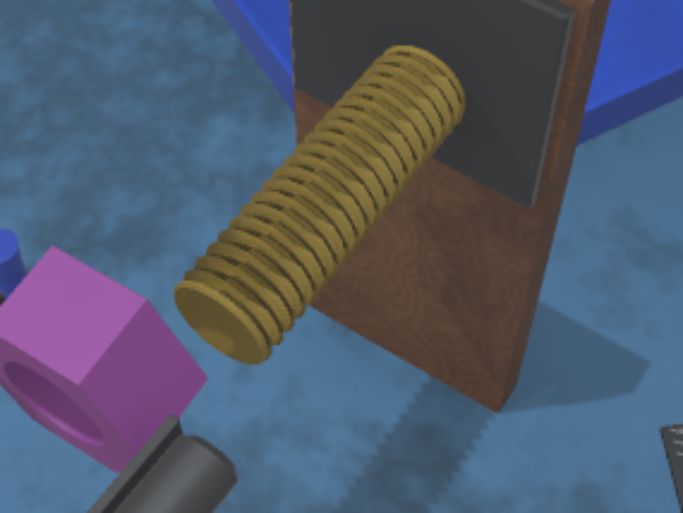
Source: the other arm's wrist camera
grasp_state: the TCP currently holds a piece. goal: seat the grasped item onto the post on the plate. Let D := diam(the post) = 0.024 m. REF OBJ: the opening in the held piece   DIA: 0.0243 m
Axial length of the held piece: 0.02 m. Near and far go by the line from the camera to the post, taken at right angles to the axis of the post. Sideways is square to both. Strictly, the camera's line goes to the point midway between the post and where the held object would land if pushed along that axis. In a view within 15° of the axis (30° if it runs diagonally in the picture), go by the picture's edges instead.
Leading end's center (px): (116, 324)
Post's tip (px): (217, 326)
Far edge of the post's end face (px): (204, 340)
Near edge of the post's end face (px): (232, 312)
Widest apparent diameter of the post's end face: 110 px
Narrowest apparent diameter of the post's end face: 39 px
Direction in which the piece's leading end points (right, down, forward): [0.50, -0.73, 0.46]
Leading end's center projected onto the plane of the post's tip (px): (156, 279)
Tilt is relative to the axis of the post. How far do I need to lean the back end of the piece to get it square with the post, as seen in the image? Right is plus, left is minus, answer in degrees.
-2°
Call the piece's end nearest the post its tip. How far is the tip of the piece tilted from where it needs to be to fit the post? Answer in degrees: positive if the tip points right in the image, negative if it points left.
-2°
